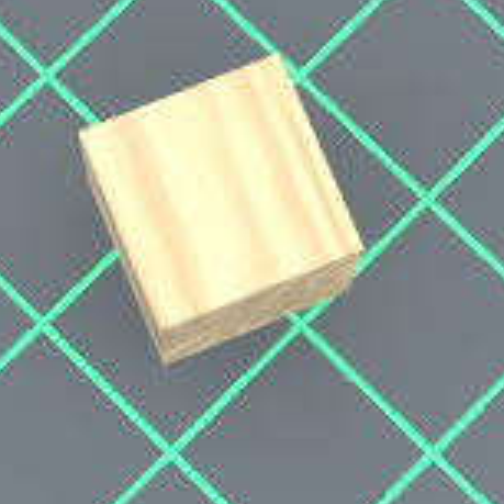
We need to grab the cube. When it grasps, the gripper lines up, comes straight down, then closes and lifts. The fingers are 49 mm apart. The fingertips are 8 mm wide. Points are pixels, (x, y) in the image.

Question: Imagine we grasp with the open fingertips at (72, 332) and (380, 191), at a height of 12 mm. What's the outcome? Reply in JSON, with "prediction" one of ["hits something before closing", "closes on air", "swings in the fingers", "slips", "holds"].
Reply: {"prediction": "holds"}
